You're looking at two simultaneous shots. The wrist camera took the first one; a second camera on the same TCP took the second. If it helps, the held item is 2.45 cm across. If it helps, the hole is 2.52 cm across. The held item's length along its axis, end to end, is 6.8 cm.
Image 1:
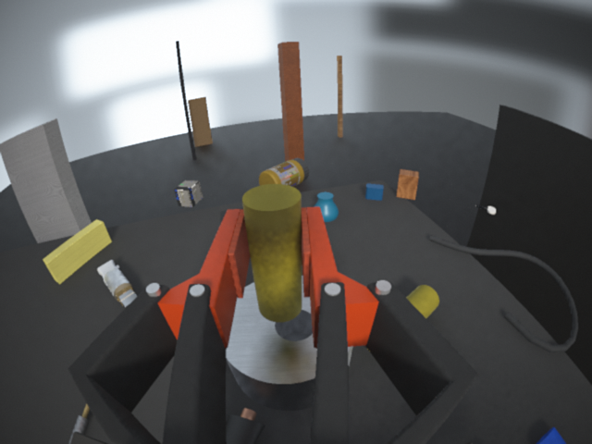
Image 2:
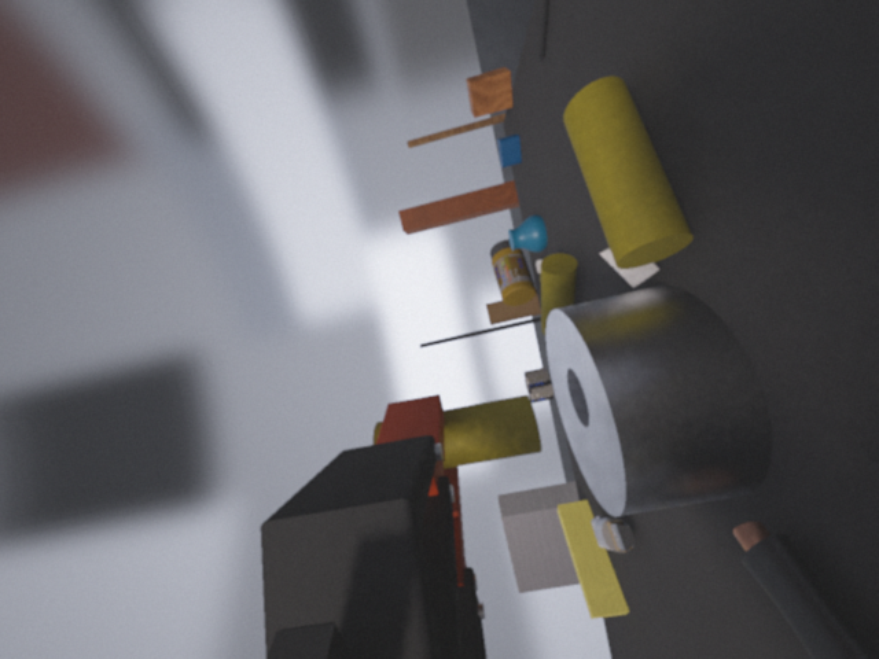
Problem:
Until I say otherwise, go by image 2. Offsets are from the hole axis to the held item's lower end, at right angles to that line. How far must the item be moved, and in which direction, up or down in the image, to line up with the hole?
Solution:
7 mm up

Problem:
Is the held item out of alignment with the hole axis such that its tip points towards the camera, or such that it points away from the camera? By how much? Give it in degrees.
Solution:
Away, 1°

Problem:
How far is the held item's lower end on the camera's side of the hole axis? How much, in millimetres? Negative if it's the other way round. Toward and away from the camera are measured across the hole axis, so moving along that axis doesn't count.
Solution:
-3

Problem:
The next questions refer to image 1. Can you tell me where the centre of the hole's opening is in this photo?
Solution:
[295, 324]

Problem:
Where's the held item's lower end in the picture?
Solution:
[280, 305]

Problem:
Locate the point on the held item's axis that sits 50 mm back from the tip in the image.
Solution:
[274, 231]

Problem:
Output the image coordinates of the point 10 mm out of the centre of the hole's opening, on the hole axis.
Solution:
[294, 314]

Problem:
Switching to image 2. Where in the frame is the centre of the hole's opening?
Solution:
[577, 397]

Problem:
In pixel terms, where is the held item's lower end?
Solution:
[533, 422]

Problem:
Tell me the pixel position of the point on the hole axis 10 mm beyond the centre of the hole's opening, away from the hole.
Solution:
[553, 402]

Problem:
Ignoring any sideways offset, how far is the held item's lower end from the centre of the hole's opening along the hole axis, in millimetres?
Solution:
20 mm

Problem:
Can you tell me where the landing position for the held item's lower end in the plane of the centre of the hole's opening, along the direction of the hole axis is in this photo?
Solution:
[580, 413]

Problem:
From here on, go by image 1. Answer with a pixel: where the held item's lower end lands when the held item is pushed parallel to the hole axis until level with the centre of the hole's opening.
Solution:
[283, 326]

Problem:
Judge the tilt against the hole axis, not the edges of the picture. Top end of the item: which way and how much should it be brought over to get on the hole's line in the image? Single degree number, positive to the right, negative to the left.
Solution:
-2°

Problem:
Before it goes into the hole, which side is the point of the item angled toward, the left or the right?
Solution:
It's angled toward the left.

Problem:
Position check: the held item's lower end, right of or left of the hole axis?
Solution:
Left

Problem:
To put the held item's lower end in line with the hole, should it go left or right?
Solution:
Right
